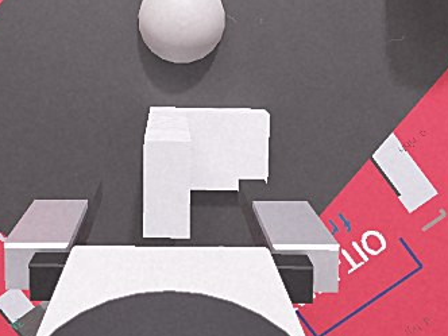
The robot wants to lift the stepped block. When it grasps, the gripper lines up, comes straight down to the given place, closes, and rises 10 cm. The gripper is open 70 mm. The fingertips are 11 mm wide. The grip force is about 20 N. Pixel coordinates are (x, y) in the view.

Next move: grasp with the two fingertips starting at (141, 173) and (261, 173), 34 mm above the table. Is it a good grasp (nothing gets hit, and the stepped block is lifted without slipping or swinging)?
Yes.
